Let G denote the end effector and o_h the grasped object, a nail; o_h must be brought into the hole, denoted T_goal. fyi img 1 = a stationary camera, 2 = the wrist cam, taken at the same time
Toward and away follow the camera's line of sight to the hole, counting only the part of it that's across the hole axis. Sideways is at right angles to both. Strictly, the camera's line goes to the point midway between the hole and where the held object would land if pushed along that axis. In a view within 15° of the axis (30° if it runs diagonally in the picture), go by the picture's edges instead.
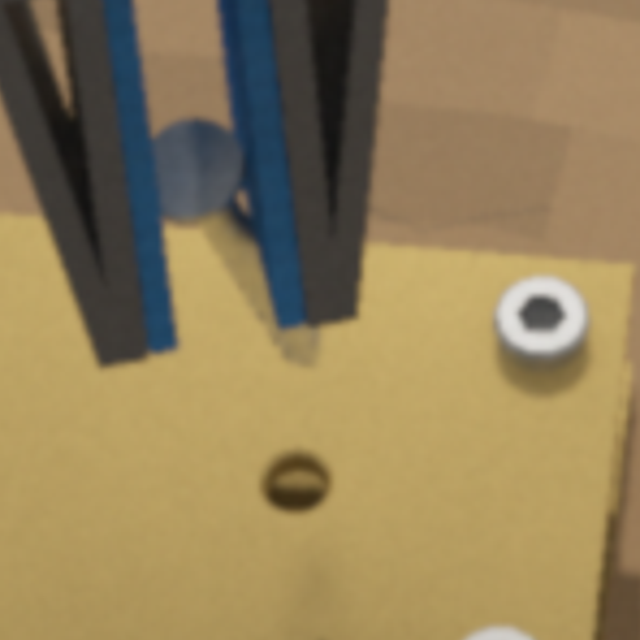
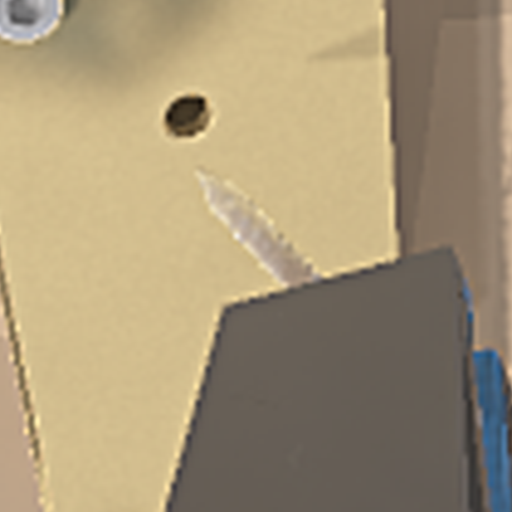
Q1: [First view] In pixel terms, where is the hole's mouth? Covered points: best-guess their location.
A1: (296, 481)

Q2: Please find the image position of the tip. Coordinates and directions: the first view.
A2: (314, 365)

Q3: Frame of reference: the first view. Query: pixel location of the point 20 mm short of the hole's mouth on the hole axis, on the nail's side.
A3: (284, 309)

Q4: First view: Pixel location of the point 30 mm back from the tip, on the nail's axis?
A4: (208, 197)

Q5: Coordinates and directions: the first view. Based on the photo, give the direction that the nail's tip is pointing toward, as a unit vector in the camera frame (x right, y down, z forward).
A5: [0.14, 0.52, 0.84]

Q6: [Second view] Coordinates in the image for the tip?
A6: (198, 170)

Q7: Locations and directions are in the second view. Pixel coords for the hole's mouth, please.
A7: (189, 118)

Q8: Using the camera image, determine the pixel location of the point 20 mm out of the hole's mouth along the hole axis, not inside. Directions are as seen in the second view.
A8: (257, 237)

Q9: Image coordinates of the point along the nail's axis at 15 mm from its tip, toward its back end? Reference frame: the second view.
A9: (296, 275)

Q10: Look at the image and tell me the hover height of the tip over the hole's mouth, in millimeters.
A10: 10.6 mm

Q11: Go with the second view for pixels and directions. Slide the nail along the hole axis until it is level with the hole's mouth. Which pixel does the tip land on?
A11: (165, 110)

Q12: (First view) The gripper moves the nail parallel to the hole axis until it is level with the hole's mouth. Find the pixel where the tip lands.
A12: (320, 454)

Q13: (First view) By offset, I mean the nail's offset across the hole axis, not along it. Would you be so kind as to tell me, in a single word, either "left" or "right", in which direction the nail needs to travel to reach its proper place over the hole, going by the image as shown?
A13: left

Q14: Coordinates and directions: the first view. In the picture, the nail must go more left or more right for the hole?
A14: More left

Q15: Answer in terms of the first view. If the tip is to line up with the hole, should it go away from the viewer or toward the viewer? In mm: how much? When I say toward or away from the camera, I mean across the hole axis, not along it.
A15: toward, 1.7 mm

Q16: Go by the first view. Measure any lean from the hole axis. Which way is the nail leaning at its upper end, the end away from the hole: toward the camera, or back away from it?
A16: Toward the camera

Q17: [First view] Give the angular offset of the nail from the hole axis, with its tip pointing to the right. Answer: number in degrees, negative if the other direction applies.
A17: 11

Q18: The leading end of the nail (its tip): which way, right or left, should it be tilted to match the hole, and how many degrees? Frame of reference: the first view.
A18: Left, 11°

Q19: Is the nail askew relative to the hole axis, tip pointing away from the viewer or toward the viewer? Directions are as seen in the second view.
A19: toward

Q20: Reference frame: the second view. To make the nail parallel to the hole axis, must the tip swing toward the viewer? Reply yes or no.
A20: no

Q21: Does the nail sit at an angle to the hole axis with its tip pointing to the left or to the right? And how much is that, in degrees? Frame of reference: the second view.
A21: left, 10°

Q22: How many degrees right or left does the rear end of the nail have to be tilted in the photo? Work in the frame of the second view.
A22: 10° left.
